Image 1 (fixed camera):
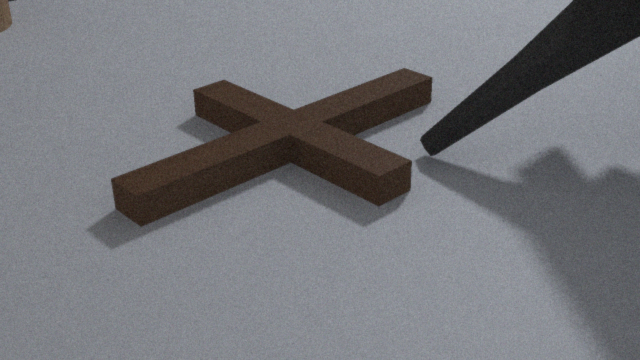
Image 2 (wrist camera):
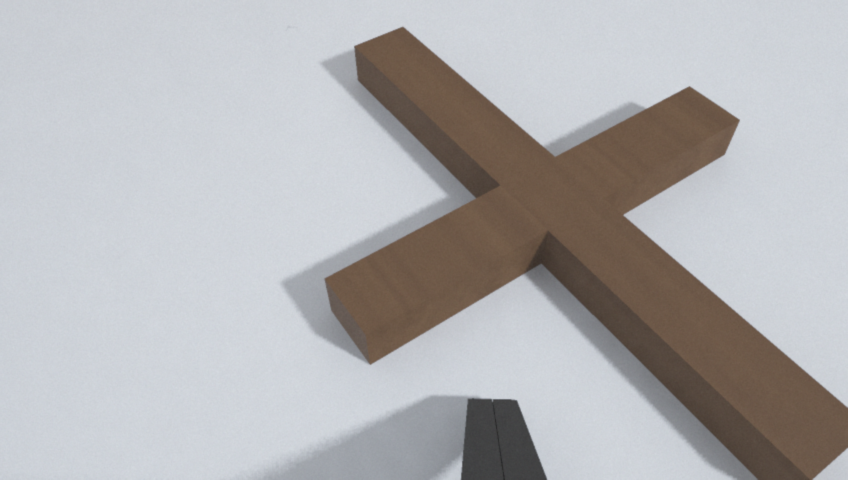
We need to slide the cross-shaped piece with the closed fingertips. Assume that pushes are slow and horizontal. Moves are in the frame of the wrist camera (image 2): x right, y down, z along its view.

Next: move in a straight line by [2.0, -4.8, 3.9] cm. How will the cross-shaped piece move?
It slides along with almost no turn.

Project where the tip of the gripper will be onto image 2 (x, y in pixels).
[553, 193]

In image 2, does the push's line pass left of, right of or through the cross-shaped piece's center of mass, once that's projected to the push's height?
Through it
